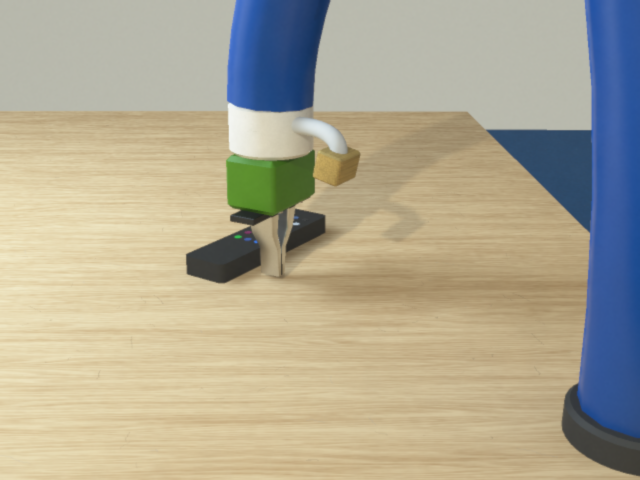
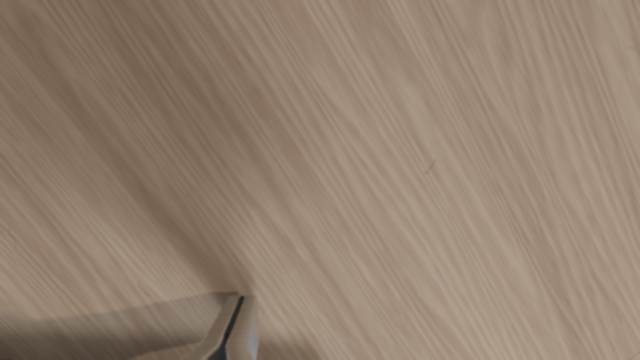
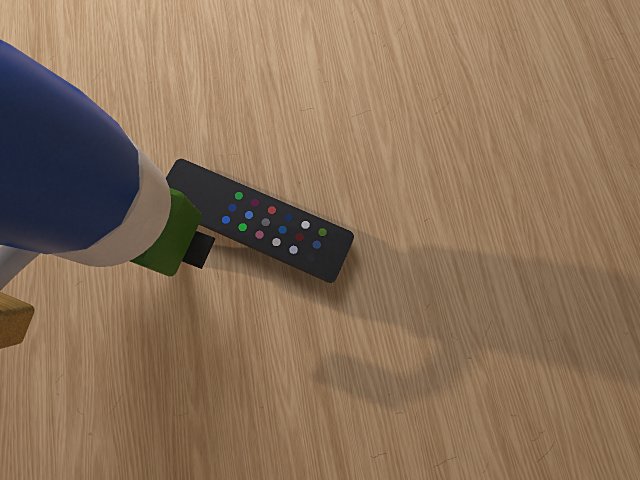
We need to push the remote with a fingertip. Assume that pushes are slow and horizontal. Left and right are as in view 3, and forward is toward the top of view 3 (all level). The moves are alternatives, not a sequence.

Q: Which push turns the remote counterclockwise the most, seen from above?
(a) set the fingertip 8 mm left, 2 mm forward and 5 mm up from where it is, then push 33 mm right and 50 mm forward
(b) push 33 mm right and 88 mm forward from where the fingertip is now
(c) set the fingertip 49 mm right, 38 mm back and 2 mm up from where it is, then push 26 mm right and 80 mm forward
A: (c)
